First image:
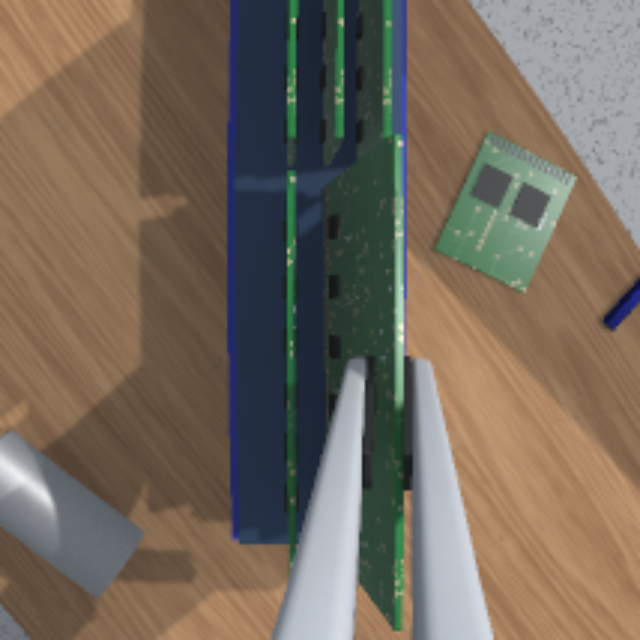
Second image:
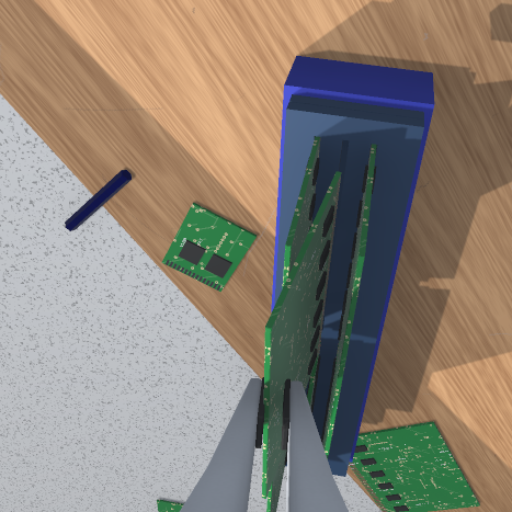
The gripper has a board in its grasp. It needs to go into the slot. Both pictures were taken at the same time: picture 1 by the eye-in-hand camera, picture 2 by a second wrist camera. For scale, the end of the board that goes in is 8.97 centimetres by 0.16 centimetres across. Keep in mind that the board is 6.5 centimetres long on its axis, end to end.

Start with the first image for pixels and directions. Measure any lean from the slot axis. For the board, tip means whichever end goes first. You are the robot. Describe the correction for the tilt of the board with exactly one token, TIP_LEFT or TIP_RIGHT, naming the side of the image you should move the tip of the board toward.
TIP_RIGHT
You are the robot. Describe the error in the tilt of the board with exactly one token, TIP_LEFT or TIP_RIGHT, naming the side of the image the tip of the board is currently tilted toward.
TIP_LEFT
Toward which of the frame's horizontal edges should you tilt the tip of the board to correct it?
Toward the top edge
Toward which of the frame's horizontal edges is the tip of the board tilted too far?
Toward the bottom edge
